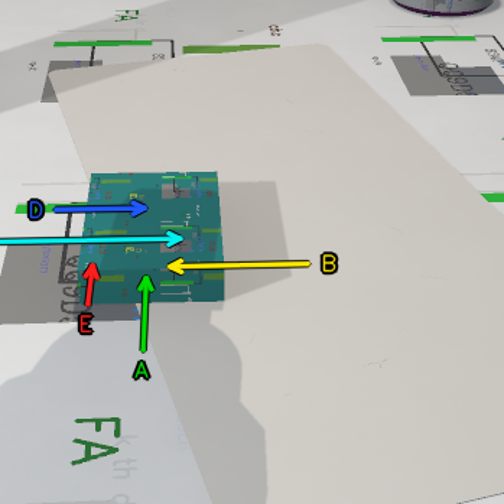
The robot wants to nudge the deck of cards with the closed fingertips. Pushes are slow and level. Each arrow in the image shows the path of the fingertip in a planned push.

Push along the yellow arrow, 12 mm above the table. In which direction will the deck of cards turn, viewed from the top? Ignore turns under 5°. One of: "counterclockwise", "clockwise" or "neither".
clockwise
